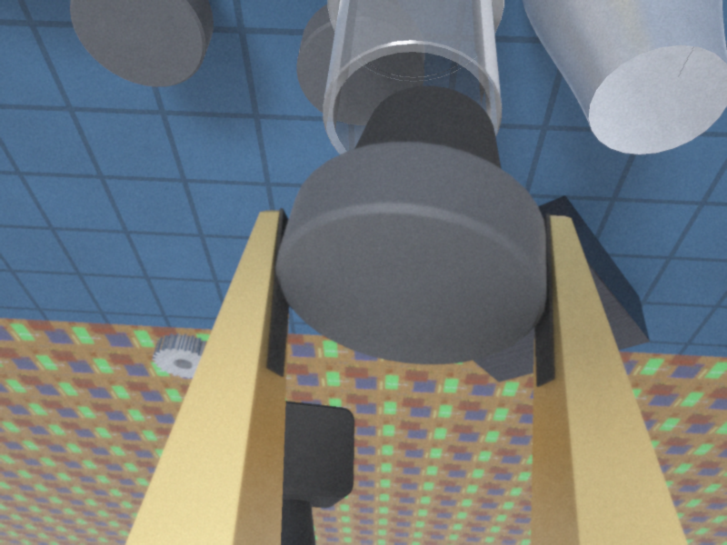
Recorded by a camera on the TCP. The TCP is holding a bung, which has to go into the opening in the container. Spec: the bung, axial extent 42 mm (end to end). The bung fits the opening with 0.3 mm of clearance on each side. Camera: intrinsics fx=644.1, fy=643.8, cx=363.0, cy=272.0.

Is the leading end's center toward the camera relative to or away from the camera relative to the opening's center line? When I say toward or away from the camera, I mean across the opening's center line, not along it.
away

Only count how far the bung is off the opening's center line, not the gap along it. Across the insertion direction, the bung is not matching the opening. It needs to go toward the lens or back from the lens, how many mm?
Toward the lens, 0.7 mm.

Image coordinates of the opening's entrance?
[411, 120]

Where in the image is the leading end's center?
[430, 138]

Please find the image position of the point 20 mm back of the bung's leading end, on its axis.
[419, 208]

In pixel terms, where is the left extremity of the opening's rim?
[333, 120]

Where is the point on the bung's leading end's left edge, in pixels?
[367, 134]

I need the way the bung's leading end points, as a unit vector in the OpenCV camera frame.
[0.16, -0.79, 0.59]

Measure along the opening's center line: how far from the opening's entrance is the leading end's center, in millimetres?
4.9 mm

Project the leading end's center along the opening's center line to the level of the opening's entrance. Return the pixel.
[430, 123]

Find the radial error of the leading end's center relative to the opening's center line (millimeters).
4.2
